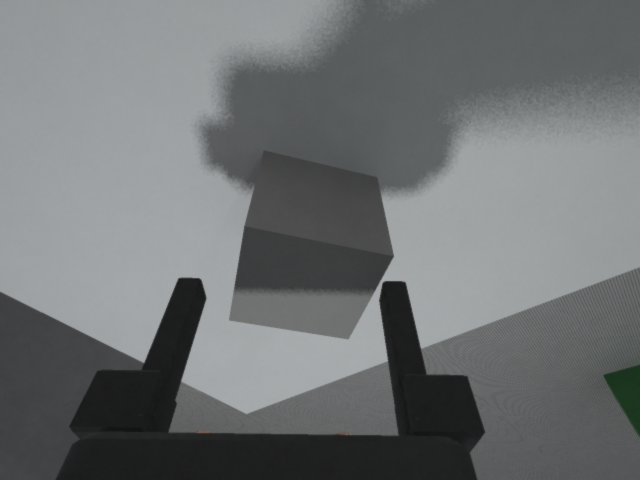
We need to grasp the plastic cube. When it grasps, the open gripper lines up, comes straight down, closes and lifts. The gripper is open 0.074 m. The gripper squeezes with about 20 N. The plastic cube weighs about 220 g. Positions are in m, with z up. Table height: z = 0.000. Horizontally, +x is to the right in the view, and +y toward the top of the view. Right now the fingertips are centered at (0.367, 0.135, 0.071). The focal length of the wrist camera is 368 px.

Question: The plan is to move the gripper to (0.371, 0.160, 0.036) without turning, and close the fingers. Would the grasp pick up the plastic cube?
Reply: No.
